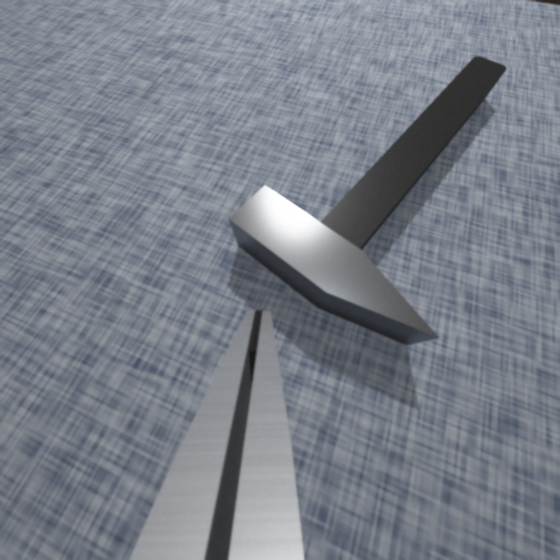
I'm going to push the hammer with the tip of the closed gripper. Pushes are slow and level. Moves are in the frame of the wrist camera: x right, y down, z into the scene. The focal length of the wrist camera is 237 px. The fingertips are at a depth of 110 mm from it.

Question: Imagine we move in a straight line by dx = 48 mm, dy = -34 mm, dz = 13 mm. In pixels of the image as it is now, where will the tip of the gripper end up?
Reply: (354, 254)

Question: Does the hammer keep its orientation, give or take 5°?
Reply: No
